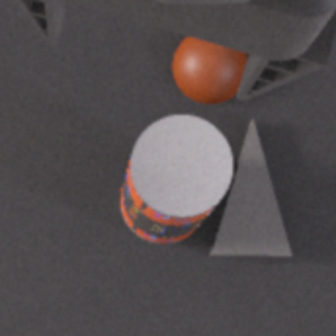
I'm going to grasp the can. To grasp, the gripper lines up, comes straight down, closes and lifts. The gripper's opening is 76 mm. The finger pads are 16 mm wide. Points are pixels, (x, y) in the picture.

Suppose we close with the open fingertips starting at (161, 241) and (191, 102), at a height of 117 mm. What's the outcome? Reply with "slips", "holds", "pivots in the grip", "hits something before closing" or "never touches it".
holds
